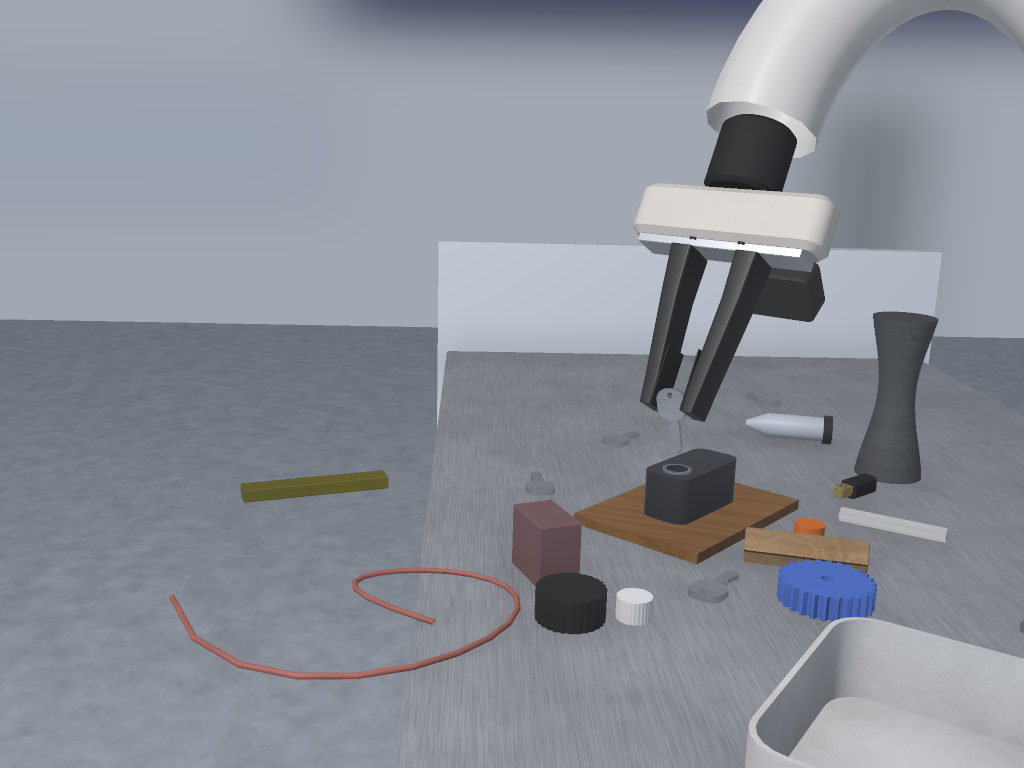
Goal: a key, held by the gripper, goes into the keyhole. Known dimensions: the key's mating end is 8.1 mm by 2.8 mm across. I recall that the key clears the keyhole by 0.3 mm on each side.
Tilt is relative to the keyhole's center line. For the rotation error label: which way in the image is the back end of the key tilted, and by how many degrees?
Left, 9°
